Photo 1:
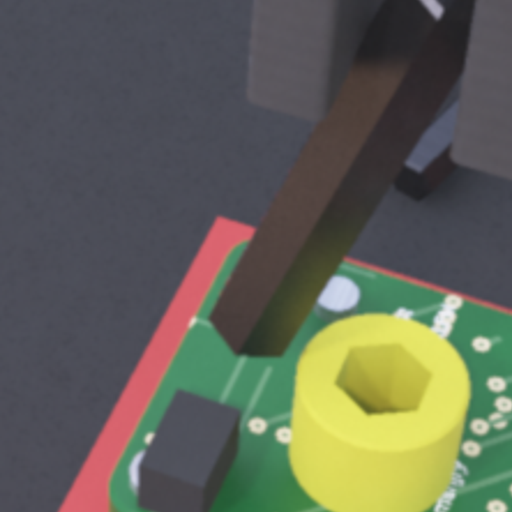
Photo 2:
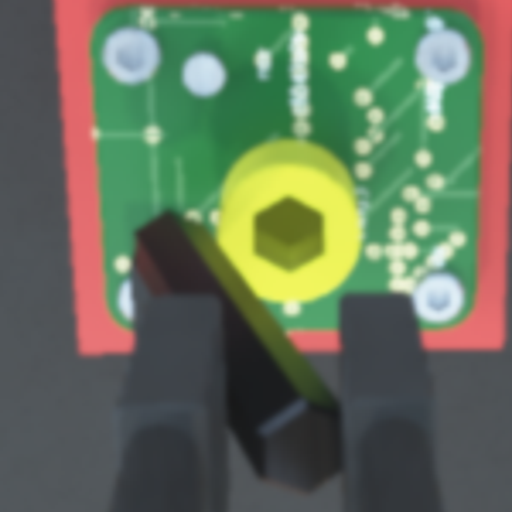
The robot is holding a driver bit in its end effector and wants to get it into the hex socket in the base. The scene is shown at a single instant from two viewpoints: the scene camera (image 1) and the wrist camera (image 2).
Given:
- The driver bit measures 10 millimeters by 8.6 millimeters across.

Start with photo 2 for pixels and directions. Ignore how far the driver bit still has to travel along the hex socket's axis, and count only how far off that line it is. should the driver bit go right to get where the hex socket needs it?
yes
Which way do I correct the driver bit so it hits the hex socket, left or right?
right
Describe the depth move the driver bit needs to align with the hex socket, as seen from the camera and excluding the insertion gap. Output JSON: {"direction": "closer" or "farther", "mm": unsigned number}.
{"direction": "closer", "mm": 2.8}
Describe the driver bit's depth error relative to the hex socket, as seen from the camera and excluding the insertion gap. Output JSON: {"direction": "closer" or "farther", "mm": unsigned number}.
{"direction": "farther", "mm": 2.8}
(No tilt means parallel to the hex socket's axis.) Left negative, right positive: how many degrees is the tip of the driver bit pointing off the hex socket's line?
-16°
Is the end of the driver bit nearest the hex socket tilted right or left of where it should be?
left
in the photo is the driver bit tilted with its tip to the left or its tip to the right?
left
